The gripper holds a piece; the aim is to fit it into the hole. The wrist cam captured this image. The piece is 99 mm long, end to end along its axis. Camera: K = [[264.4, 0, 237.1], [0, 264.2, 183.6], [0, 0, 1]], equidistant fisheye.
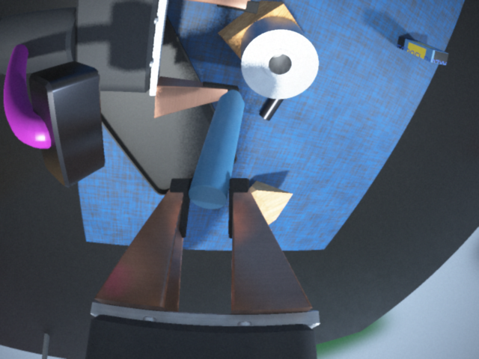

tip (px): [233, 96]
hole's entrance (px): [280, 64]
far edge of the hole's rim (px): [281, 74]
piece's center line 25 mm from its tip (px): [228, 114]
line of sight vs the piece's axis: 31 deg
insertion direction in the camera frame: [0.00, -0.76, 0.65]
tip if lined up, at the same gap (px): [285, 80]
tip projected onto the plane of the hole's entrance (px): [233, 78]
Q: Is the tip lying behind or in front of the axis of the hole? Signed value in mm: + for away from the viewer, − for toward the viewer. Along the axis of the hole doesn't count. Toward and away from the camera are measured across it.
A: 8.0
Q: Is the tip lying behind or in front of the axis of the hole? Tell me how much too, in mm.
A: 8.0 mm behind
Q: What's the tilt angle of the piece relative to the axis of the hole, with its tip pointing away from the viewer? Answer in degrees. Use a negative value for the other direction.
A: 1
